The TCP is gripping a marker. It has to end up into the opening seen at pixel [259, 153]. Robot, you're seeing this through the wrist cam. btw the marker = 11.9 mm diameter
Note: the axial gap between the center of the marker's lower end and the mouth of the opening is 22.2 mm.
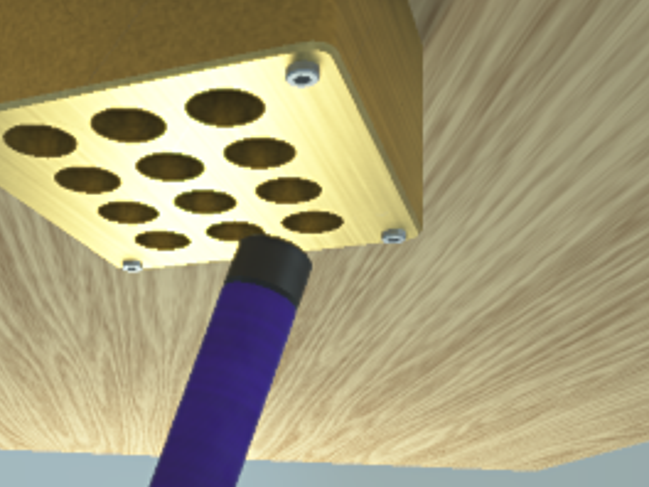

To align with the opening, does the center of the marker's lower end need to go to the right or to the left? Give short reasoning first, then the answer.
Leading end at [276, 250], opening at [259, 153]
Gap along the axis ≈ 22.2 mm
Pushed straight in, it lands at [280, 112]
Its miss has a component of 19.7 px to the right
Scale that way ≈ 6.2 px/mm
Offset = 19.7 / 6.2 = 3.2 mm
=> left
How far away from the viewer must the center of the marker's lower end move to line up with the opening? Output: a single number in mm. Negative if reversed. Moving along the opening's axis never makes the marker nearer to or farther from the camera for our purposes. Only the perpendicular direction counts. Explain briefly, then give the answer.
Leading end at [276, 250], opening at [259, 153]
Gap along the axis ≈ 22.2 mm
Pushed straight in, it lands at [280, 112]
Its miss has a component of 40.8 px toward the viewer
Scale that way ≈ 2.87 px/mm
Offset = 40.8 / 2.87 = 14.2 mm
=> 14.2
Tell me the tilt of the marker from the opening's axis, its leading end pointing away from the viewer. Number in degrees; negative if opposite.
6
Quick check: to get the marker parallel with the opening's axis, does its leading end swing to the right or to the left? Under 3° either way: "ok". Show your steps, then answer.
Leading end at [276, 250]
30 mm back along its center line: [211, 432]
If it were straight, that would be at [272, 446]
The difference has a component of 60.3 px to the left
At about 6.85 px/mm, that's 60.3 / 6.85 = 8.8 mm
Its rear end leans asin(8.8 / 30) = 17° that way, so its leading end points to the right
=> left
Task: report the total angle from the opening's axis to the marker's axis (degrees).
18
